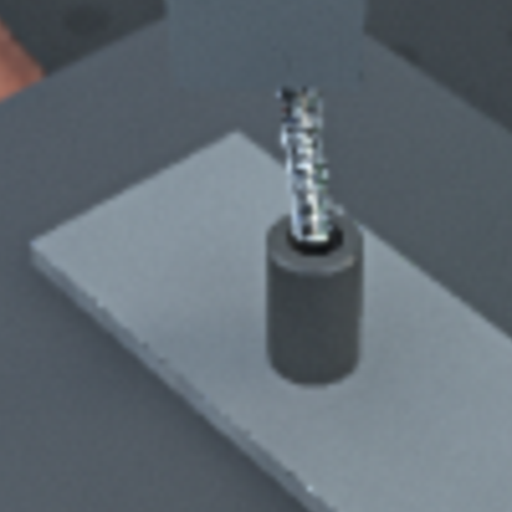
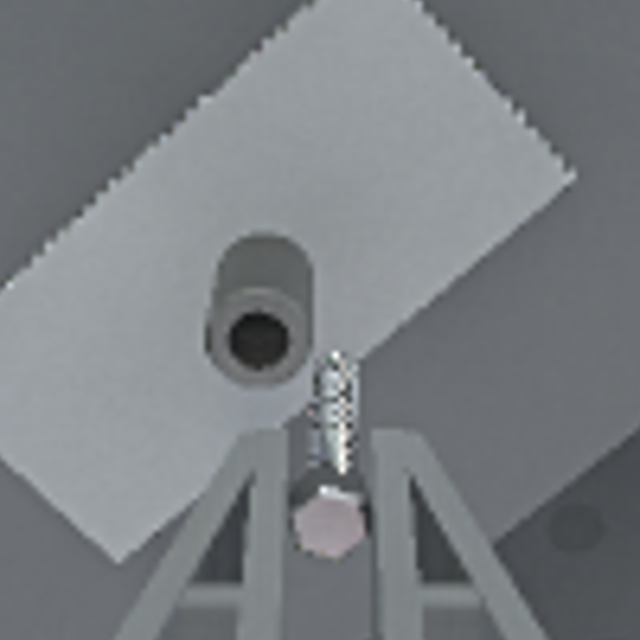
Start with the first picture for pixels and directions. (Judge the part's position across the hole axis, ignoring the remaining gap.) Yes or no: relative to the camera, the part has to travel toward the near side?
No
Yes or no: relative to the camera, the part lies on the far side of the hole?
No
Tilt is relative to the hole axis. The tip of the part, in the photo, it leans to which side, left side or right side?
right
